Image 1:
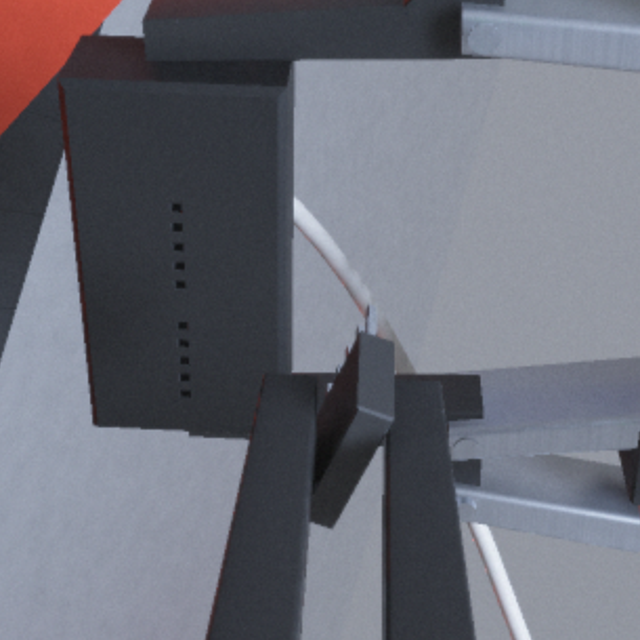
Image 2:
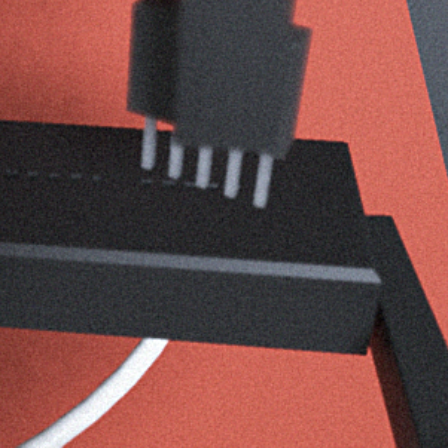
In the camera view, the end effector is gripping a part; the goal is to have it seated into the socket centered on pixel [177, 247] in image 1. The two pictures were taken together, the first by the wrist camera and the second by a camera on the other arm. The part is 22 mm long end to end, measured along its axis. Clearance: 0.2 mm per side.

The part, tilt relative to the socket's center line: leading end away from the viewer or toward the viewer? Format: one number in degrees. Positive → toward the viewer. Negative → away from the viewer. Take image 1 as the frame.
-2.0
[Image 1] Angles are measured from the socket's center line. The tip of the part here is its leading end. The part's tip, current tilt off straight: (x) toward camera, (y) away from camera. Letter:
y
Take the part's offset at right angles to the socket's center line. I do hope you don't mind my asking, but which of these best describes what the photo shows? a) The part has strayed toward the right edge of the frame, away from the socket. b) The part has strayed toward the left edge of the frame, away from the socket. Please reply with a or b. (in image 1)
a
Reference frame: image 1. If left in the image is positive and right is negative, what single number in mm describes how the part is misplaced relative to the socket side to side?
-26.3 mm
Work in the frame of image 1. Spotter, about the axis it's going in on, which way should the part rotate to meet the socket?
Counterclockwise
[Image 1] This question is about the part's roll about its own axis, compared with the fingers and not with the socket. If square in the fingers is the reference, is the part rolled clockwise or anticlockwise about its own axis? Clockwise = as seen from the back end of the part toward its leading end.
Clockwise
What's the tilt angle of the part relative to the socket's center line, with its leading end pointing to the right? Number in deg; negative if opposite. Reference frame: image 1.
0.5
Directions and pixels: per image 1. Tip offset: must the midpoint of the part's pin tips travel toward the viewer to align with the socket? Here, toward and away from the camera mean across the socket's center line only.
No
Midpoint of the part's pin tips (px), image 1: [350, 348]
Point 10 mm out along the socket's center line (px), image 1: [166, 288]
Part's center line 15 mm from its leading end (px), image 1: [346, 426]
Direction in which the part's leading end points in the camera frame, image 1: [0.05, -0.45, 0.89]
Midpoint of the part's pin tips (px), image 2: [202, 184]
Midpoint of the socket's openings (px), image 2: [190, 186]
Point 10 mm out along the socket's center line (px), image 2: [193, 135]
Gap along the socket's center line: 22.6 mm
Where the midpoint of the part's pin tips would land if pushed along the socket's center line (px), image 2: [193, 321]
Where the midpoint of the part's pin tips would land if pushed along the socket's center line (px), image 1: [355, 249]
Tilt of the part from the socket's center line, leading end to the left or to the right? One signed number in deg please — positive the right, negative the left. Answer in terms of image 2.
-2.0
